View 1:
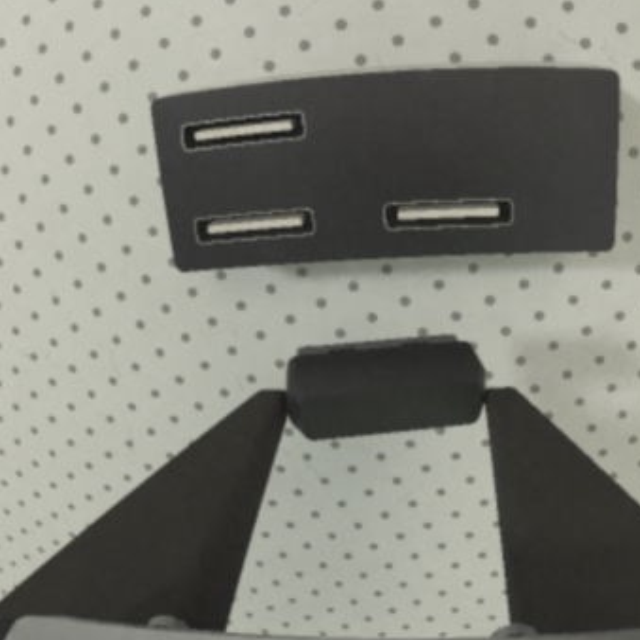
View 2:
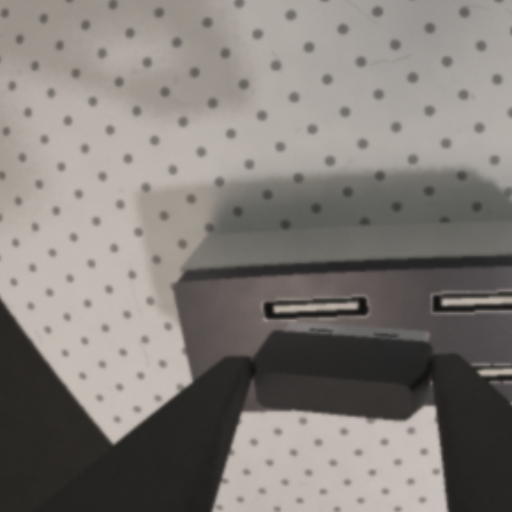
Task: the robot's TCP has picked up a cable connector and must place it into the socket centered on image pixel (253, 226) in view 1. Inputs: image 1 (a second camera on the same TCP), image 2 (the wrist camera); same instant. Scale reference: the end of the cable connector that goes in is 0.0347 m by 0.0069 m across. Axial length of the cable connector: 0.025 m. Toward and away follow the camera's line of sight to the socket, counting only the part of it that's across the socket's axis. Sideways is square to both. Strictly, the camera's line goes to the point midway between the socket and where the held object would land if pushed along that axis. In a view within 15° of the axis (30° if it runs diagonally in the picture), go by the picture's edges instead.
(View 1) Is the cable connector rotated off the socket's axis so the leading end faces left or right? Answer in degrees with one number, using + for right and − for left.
-9
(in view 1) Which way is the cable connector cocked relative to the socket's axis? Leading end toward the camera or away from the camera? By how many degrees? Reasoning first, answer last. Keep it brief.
Leading end at (377, 354)
20 mm back along its center line: (388, 398)
If it were straight, that would be at (369, 400)
The difference has a component of 9.6 px toward the camera
At about 4.71 px/mm, that's 9.6 / 4.71 = 2.0 mm
Its back end leans asin(2.0 / 20) = 6° that way, so its leading end points away from the camera
Final answer: away, 6°
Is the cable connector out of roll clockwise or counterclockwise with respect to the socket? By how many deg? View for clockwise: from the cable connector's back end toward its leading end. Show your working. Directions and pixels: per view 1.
Across its leading end, its midline runs from (296, 362) to (456, 347)
Matched to the socket, that would run from (296, 364) to (456, 345)
So it's rolled about 2° clockwise
Final answer: clockwise, 2°
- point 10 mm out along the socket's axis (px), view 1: (244, 235)
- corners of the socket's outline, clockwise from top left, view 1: (194, 219), (311, 209), (314, 233), (198, 243)
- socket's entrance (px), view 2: (484, 301)
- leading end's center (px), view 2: (357, 338)
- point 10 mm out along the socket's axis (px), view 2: (489, 315)
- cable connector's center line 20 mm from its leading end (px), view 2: (336, 383)
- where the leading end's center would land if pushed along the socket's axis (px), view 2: (363, 259)
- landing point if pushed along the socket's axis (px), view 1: (391, 272)
